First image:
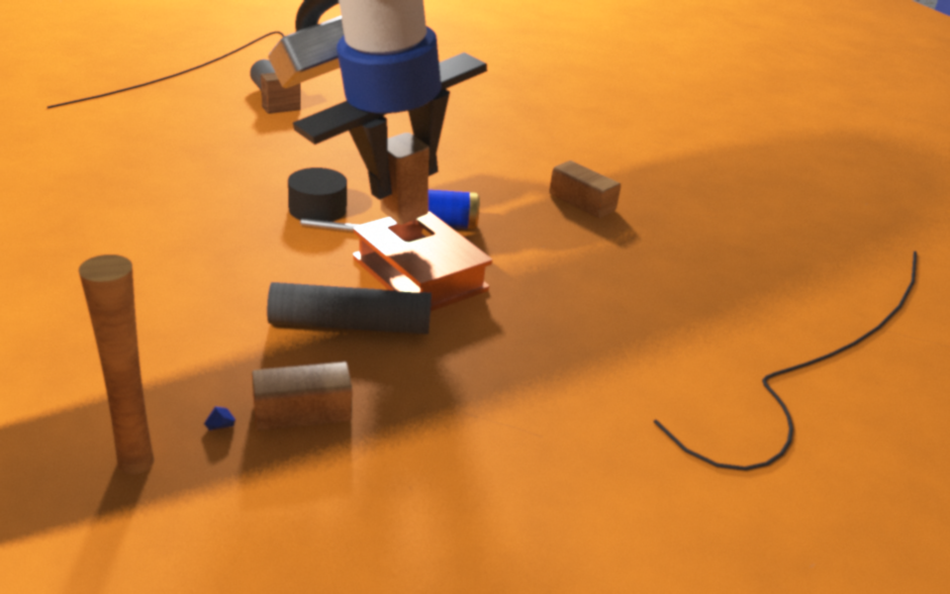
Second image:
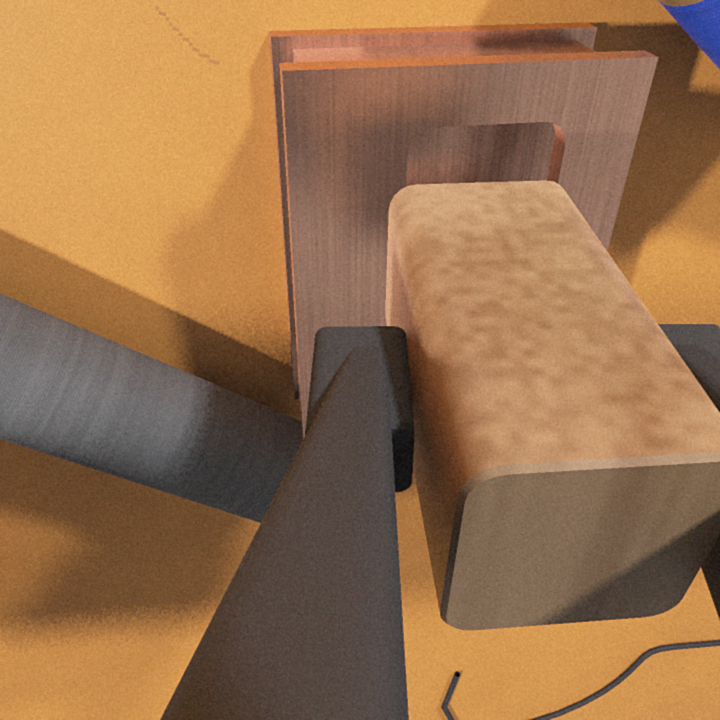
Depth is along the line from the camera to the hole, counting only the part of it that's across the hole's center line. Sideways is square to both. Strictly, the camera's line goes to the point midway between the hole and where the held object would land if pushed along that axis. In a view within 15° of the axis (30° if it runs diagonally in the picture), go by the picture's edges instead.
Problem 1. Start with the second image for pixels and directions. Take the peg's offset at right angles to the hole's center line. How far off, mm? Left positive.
6.1 mm
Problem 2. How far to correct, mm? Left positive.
-6.1 mm
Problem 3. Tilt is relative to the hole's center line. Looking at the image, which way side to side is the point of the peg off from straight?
Right
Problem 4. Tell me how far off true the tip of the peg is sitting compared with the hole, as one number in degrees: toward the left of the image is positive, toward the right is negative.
-5.8°
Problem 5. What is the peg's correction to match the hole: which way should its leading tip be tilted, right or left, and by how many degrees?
Left, 5.8 degrees
